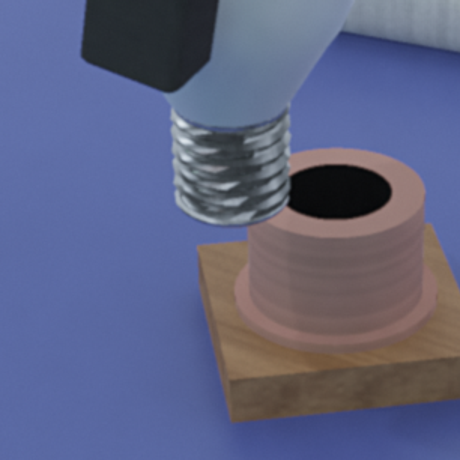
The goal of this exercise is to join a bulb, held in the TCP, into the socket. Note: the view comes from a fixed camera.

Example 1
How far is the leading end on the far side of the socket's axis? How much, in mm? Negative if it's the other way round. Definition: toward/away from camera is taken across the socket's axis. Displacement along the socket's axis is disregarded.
-22.7
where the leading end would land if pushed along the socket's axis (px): [235, 285]
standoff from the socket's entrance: 12.3 mm
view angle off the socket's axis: 60 degrees
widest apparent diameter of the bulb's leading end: 112 px
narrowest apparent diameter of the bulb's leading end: 61 px
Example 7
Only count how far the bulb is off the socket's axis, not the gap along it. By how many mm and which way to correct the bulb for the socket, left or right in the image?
12.9 mm right
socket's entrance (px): [335, 191]
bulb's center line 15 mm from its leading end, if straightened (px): [228, 85]
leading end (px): [232, 198]
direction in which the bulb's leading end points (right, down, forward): [0.00, 0.79, 0.61]
